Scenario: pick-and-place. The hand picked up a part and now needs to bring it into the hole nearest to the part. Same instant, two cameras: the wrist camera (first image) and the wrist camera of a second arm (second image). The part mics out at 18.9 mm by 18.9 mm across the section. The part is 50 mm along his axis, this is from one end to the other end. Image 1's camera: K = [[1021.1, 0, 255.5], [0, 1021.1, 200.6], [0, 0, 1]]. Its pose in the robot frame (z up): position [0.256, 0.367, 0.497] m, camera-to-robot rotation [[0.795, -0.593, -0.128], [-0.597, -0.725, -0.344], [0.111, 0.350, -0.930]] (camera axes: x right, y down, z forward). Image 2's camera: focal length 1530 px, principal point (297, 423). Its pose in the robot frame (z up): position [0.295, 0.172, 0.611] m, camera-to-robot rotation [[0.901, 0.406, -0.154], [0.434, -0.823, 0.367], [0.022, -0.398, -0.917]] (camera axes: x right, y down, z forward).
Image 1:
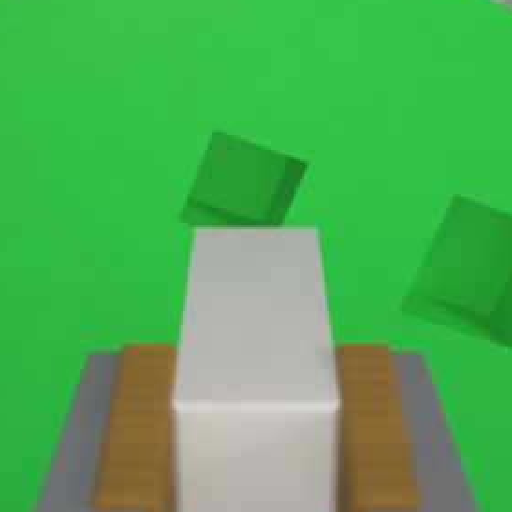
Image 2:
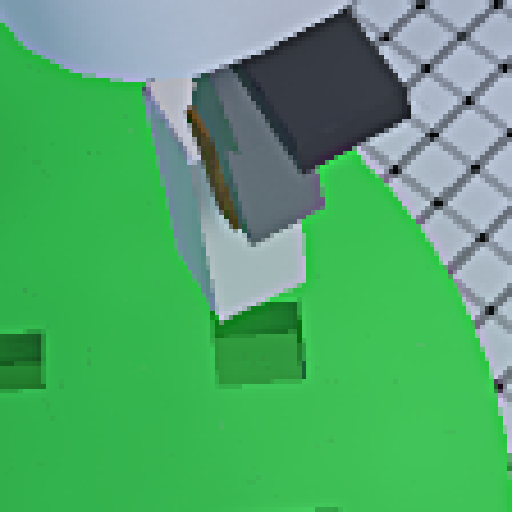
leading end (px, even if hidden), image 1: (255, 279)
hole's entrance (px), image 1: (243, 191)
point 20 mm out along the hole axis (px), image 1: (254, 231)
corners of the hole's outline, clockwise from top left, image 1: (214, 129), (309, 162), (270, 251), (178, 220)
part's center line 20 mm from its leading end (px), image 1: (255, 343)
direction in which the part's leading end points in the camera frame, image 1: [0.00, -0.38, 0.92]
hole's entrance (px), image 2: (258, 343)
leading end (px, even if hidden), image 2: (242, 267)
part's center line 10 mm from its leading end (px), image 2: (237, 238)
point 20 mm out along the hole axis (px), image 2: (258, 299)
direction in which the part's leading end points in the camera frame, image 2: [0.06, 0.47, 0.88]
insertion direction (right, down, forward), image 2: [-0.02, 0.40, 0.92]
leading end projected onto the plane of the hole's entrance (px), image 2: (243, 343)
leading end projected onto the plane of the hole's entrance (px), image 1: (236, 206)
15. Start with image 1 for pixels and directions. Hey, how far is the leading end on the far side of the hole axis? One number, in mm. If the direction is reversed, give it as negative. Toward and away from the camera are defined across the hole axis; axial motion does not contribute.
2.4
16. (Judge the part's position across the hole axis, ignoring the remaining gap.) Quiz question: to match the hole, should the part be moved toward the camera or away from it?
Toward it
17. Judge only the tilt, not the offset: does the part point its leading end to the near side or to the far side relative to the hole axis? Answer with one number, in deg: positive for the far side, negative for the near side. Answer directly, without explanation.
0
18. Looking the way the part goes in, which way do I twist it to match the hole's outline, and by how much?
Clockwise, 22°
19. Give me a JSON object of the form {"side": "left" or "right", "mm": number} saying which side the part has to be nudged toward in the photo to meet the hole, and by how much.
{"side": "right", "mm": 2.0}
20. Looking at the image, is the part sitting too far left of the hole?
Yes
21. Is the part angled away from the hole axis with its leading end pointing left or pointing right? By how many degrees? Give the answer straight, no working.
7° right
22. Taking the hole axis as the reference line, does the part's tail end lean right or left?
left
